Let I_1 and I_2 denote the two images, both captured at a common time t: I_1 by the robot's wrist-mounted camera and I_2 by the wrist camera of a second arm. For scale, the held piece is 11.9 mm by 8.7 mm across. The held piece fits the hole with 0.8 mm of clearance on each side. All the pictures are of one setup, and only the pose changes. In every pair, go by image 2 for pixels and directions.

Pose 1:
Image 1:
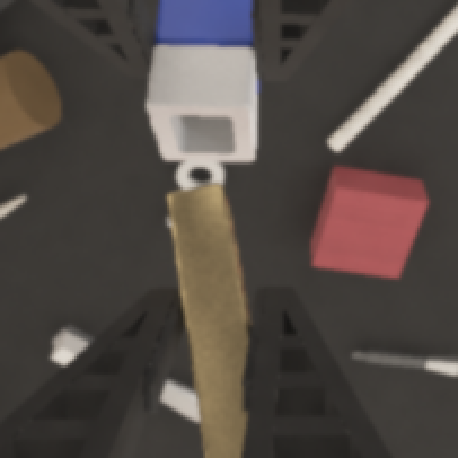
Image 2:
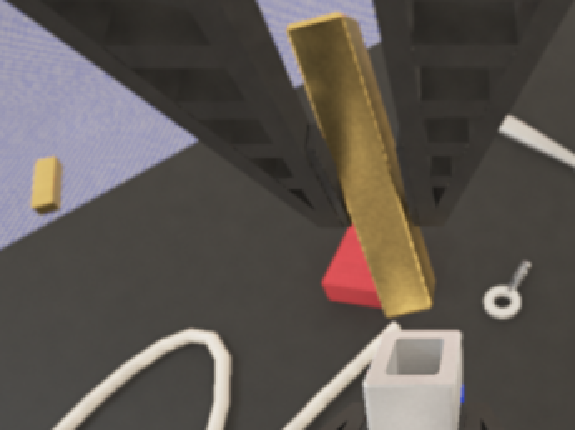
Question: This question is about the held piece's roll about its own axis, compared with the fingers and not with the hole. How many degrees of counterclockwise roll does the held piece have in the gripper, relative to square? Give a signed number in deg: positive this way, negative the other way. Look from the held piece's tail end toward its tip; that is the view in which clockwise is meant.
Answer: 0

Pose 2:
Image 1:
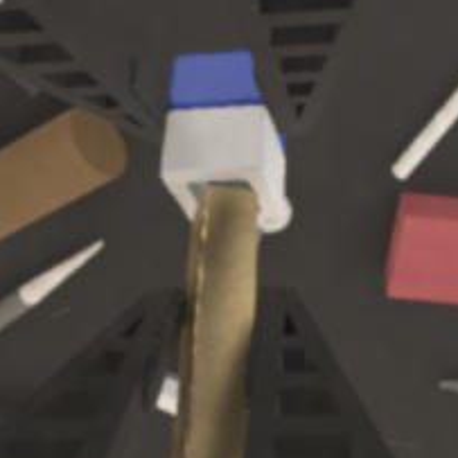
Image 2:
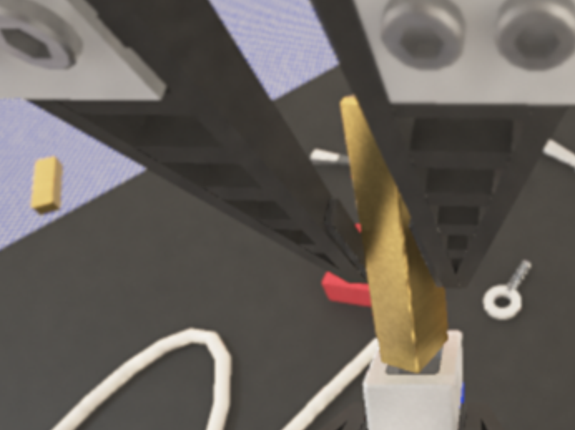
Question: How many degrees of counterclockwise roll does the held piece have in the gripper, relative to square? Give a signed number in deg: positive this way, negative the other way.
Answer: -19
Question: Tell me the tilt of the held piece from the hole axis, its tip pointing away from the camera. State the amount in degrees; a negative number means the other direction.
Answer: 4

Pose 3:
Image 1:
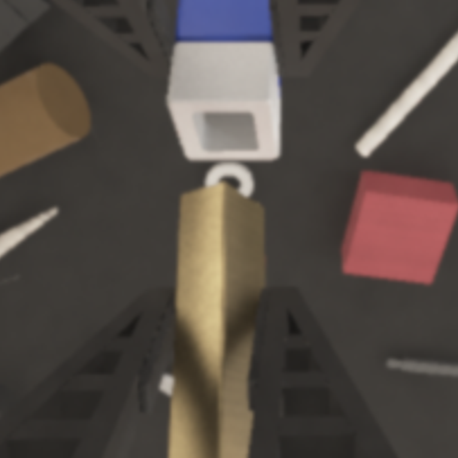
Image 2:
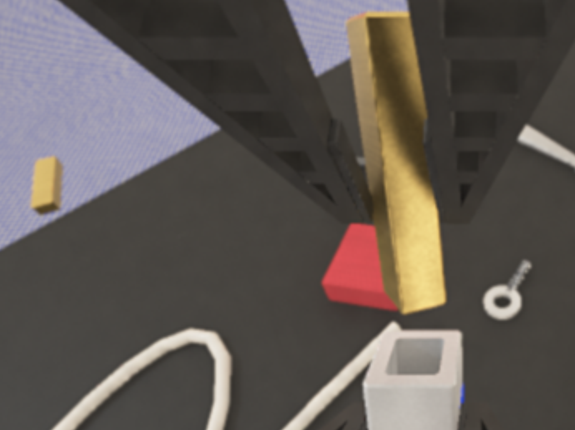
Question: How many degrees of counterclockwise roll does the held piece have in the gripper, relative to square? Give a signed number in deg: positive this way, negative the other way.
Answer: 28
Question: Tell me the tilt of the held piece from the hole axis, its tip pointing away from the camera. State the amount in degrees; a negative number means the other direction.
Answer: 0

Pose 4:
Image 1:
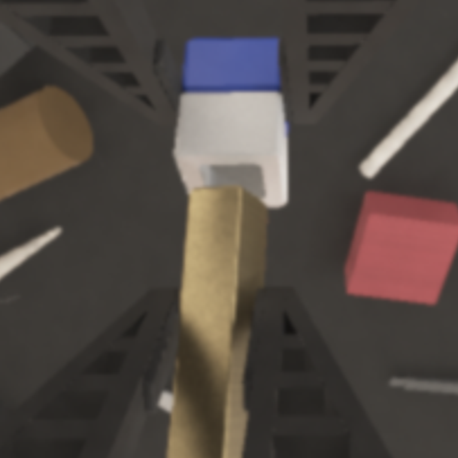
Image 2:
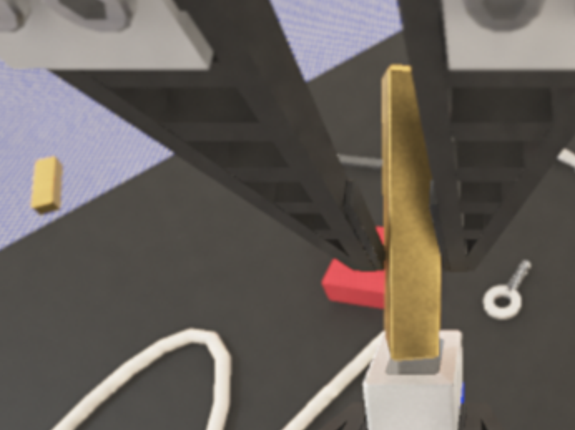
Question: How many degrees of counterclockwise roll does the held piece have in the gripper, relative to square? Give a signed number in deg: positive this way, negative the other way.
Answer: 16
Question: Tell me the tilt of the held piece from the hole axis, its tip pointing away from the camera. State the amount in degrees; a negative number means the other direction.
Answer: -10
